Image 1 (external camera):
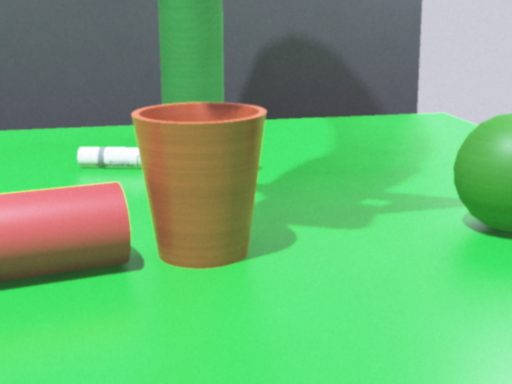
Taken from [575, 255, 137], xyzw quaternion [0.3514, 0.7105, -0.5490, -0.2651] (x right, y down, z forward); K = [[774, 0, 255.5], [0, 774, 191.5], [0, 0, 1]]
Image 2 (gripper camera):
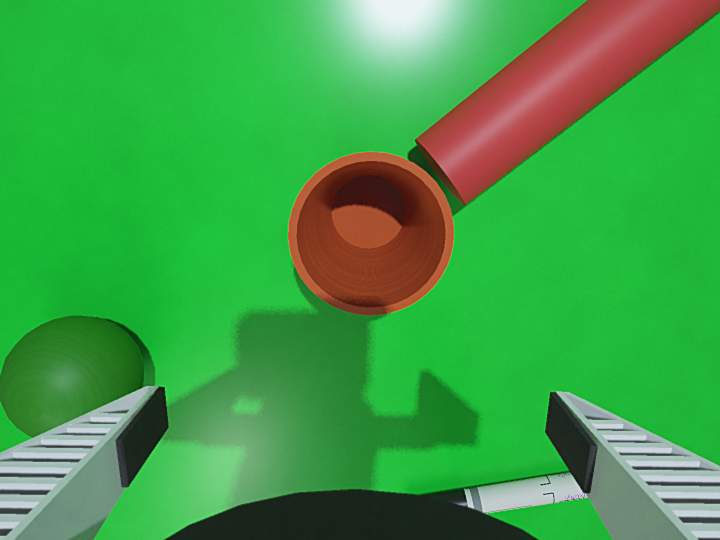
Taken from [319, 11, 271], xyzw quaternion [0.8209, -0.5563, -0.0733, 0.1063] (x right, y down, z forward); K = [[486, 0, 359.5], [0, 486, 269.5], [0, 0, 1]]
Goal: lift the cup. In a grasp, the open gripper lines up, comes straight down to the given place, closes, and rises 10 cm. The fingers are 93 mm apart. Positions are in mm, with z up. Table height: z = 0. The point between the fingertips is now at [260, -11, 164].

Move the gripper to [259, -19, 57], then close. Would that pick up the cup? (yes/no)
no

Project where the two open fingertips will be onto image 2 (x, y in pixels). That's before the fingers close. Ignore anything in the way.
[272, 290] and [473, 293]

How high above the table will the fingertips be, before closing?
57 mm

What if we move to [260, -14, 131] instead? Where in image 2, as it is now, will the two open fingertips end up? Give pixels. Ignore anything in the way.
[217, 353] and [515, 357]

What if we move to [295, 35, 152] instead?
[43, 194] and [425, 200]

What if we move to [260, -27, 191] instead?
[192, 506] and [670, 513]

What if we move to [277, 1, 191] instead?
[72, 382] and [585, 389]
